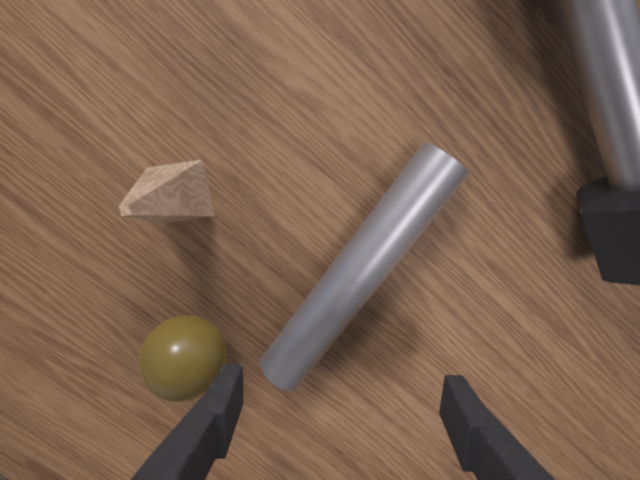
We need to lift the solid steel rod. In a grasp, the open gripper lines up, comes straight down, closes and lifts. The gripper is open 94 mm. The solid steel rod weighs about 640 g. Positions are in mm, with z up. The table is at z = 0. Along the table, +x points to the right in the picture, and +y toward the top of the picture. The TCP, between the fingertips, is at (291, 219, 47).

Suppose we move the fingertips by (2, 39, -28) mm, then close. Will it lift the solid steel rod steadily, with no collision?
No.

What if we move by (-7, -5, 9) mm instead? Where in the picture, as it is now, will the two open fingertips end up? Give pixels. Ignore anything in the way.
(224, 405) and (430, 415)
